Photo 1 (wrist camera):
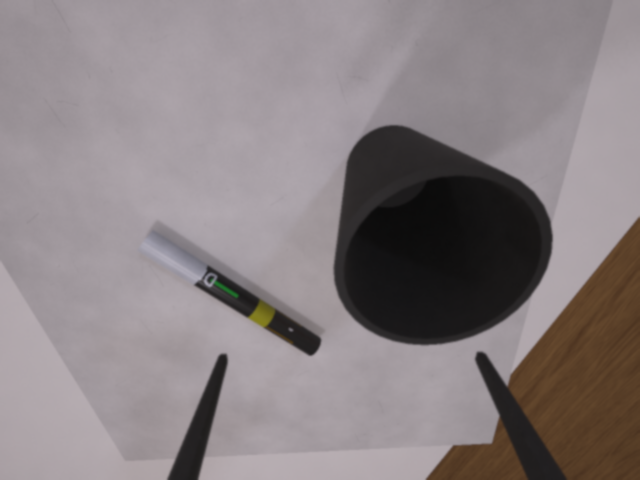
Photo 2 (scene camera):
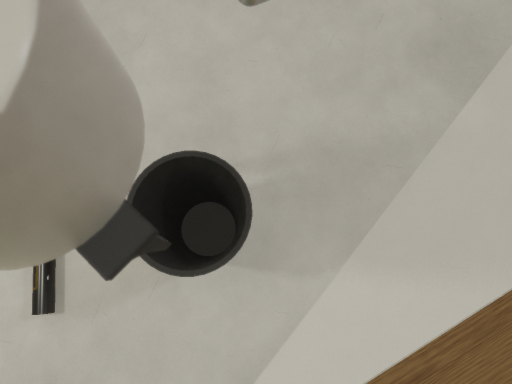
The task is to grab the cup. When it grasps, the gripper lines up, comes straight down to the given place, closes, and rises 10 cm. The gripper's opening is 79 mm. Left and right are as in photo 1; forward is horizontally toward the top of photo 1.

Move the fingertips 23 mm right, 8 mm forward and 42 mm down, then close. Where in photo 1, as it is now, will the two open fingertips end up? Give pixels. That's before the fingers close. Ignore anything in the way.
(303, 262) and (496, 261)

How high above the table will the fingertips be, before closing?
81 mm

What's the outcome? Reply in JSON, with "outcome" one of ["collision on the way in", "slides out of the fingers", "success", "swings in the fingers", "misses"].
{"outcome": "collision on the way in"}
